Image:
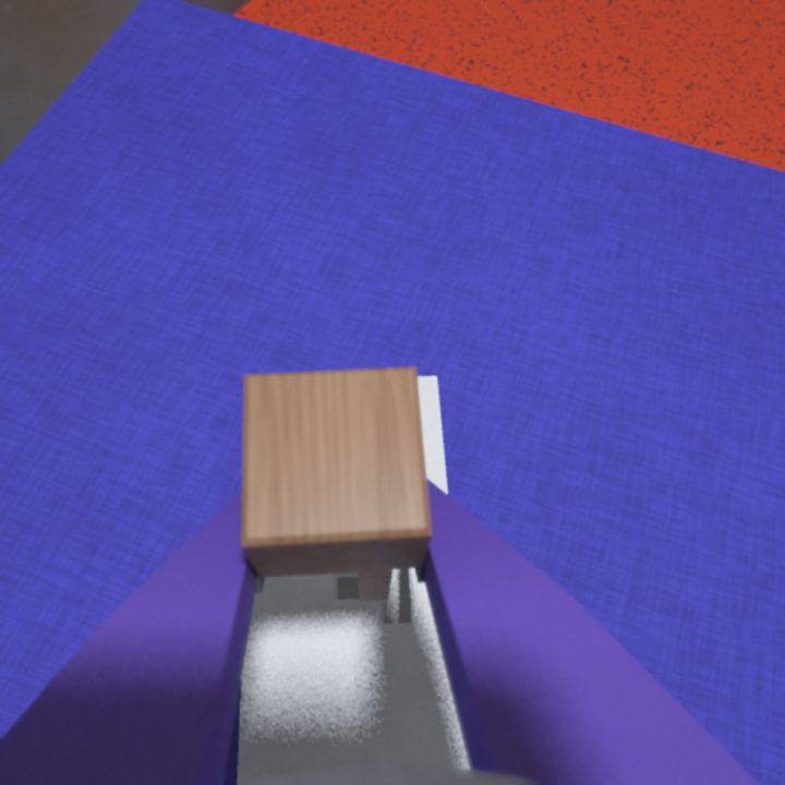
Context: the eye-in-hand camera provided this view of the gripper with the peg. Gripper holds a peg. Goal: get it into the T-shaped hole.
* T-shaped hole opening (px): (373,586)
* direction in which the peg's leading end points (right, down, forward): [-0.03, 0.42, 0.91]
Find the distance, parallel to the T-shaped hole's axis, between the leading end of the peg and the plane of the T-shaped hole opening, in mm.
Hard to tell from nearly end-on: probably 20 to 43 mm. A side view would help.
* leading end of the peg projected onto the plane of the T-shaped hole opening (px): (346,589)
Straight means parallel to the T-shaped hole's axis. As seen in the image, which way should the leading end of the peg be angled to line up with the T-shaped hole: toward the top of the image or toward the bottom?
bottom
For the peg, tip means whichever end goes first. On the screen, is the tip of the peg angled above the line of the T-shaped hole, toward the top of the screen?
Yes
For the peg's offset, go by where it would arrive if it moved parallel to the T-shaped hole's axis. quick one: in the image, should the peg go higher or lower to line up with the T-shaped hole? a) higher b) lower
a
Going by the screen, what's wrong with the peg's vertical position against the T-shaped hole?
It's low
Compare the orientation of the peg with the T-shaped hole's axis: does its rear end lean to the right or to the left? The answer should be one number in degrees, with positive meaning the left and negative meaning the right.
1
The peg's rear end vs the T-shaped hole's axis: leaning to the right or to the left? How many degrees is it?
1° left
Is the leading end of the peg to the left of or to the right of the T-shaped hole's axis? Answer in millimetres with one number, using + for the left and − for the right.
8.1
